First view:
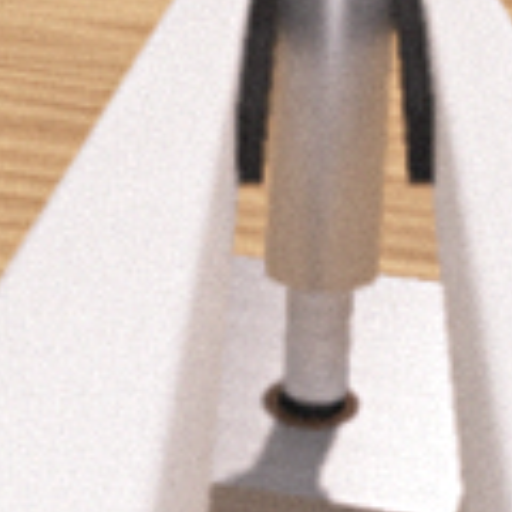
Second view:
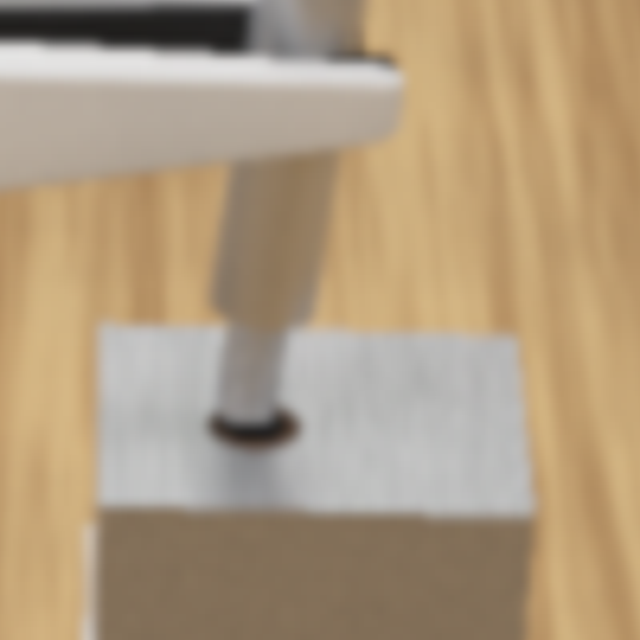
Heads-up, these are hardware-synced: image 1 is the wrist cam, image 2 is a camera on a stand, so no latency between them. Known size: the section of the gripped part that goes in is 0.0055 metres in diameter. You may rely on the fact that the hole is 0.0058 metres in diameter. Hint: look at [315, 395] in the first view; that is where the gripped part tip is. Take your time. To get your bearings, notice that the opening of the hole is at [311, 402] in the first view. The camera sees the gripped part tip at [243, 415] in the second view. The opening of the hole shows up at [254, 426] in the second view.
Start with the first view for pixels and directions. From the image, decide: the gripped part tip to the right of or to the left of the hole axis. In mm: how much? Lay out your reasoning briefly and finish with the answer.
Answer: Lower end at [315, 395], hole at [311, 402]
Gap along the axis ≈ 1.3 mm
Pushed straight in, it lands at [314, 409]
Its miss has a component of 3.3 px right
Scale that way ≈ 12.06 px/mm
Offset = 3.3 / 12.06 = 0.3 mm
Final answer: 0.3 mm right
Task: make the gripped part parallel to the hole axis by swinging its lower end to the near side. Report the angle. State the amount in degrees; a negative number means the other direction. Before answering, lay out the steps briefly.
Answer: If it were straight, the gripped part would be seen about 59° from end-on
It's seen about 65° from end-on
Its top leans 65 - 59 = 6° to the far side, so its lower end points to the near side
Final answer: -6
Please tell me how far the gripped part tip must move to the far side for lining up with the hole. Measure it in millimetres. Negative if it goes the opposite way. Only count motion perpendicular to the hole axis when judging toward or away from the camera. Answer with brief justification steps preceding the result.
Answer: The first view: lower end at [315, 395], hole at [311, 402]
The second view: lower end at [243, 415], hole at [254, 426]
Let g be the gap along the axis, d the offset away from the first view's camera, and s the offset to the right in the first view
s ≈ 0.3 mm
In the first view it looks 0.6 mm out along the axis: 0.85 g + 0.52 d = 0.6
In the second view it looks -1.0 mm across the axis (right is positive): 0.98 d + 0.21 s = -1.0
Solving: g = 1.4 mm, d = -1.1 mm
Final answer: 1.1
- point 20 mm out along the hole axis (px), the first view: [323, 184]
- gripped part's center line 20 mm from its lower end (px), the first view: [327, 165]
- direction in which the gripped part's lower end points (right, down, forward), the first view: [-0.05, 0.98, 0.21]
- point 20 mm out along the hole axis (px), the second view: [263, 223]
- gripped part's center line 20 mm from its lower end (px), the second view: [276, 211]
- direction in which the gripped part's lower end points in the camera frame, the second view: [-0.14, 0.89, 0.43]
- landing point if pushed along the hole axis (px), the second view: [242, 428]
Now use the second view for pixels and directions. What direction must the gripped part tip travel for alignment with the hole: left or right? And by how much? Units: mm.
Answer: 1.0 mm right
